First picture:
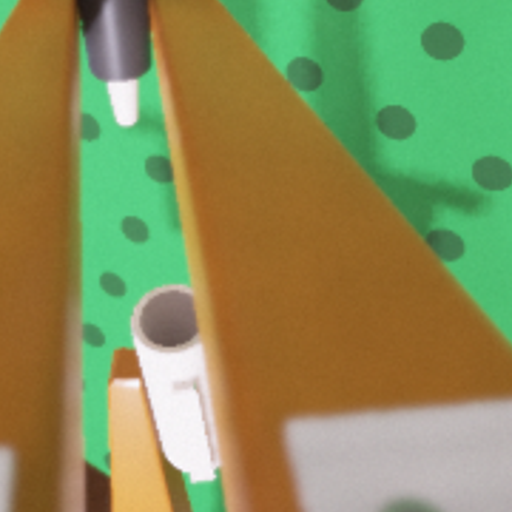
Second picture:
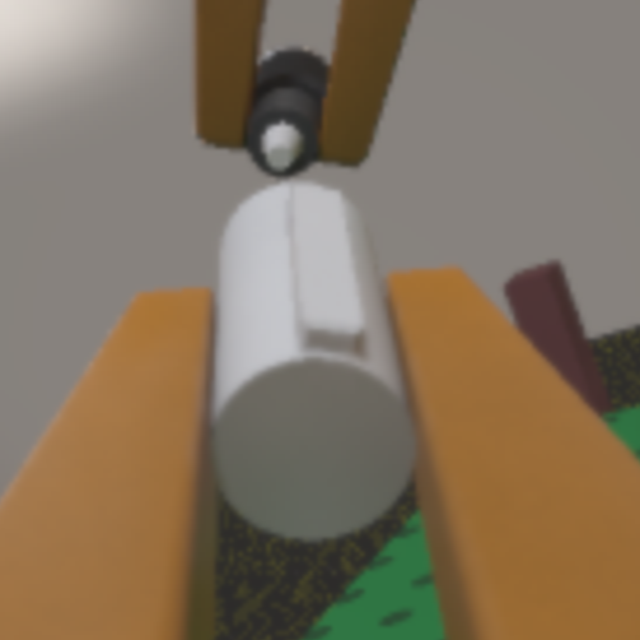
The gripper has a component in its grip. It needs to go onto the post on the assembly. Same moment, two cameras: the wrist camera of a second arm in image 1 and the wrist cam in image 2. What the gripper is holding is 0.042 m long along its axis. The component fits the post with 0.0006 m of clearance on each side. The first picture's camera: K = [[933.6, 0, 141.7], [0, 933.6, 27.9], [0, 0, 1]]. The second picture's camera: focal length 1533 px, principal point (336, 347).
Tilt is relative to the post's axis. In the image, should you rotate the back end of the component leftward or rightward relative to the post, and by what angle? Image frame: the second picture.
Leftward, 3°
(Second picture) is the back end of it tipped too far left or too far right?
right
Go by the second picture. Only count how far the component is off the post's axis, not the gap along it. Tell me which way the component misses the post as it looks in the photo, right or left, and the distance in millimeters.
Right, 3.6 millimeters
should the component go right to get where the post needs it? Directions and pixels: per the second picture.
no
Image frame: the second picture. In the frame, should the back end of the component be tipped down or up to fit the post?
up
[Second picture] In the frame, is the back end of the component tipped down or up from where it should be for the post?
down
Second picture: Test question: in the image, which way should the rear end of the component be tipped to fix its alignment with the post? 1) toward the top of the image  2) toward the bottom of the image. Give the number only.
1
